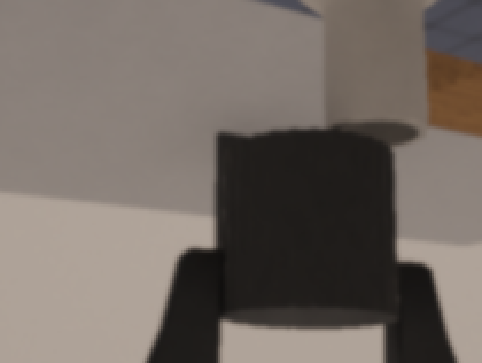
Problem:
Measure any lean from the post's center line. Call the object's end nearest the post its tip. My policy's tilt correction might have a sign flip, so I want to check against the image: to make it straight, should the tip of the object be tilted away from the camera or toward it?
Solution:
The tip should be tilted toward the camera.
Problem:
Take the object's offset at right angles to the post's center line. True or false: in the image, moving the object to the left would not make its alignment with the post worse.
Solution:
False
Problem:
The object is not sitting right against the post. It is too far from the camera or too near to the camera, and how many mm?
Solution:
Too far from the camera, by 2 mm.
